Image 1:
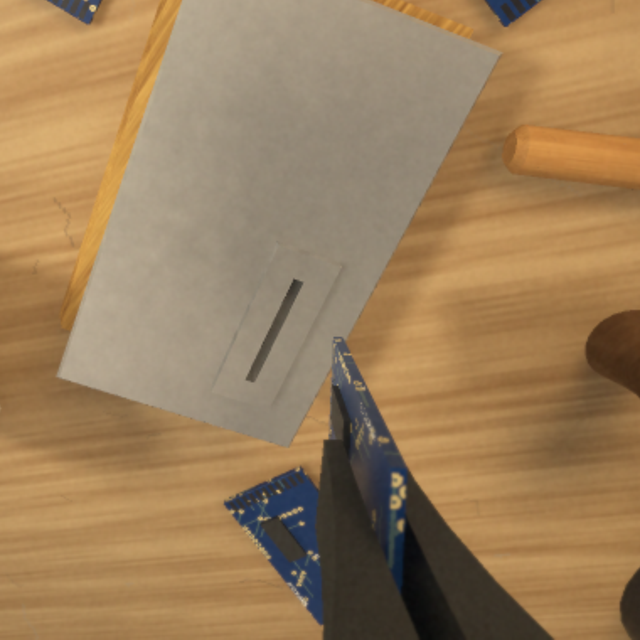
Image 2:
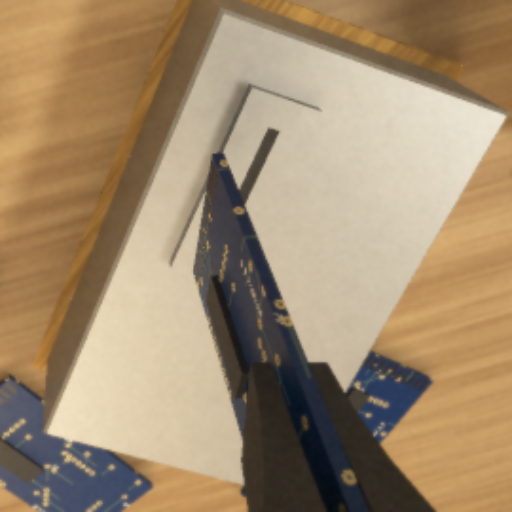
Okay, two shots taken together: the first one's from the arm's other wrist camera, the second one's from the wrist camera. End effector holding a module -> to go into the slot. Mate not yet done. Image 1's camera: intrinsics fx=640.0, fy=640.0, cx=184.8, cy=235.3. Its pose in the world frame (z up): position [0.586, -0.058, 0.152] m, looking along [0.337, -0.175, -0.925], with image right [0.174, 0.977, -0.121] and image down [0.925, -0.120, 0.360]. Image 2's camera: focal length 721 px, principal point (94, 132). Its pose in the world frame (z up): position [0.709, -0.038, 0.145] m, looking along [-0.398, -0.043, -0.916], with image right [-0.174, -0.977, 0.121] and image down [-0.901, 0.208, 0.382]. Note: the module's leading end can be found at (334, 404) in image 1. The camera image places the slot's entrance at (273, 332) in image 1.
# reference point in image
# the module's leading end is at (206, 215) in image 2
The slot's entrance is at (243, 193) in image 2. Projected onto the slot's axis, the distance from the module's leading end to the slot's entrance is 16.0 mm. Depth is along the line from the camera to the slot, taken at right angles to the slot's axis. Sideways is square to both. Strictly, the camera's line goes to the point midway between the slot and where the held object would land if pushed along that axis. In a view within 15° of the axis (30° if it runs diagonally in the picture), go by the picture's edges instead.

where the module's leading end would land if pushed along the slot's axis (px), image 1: (319, 352)
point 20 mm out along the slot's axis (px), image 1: (285, 397)

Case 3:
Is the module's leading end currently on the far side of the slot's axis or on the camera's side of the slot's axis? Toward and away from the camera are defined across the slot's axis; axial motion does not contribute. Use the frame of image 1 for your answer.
far side

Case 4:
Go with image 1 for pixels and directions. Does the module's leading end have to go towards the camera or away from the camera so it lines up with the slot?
towards
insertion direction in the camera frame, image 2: [-0.03, -0.35, 0.94]
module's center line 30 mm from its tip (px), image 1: (360, 487)
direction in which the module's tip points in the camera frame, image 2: [-0.12, -0.62, 0.77]

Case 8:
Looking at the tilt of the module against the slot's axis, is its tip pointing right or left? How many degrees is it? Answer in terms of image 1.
right, 1°
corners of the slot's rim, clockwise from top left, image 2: (268, 127), (280, 131), (220, 255), (209, 252)
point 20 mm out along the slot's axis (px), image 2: (275, 254)
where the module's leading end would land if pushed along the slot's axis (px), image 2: (190, 170)

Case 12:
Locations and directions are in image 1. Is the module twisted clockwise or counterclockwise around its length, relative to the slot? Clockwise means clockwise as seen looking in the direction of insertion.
counterclockwise

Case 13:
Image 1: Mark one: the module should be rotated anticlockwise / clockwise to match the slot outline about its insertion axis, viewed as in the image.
clockwise

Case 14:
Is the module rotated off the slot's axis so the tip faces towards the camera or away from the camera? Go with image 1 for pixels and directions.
away

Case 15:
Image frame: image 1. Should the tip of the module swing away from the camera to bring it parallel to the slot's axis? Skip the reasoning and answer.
no

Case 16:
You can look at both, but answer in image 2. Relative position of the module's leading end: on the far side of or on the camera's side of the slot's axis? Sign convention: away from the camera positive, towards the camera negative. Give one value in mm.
-7.7

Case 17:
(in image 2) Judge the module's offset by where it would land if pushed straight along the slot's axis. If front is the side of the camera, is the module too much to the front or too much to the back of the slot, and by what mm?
Too much to the front, 7.7 mm.

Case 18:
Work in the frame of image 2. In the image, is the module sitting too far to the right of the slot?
No

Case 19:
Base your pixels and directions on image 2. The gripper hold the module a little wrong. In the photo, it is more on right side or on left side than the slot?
Left side
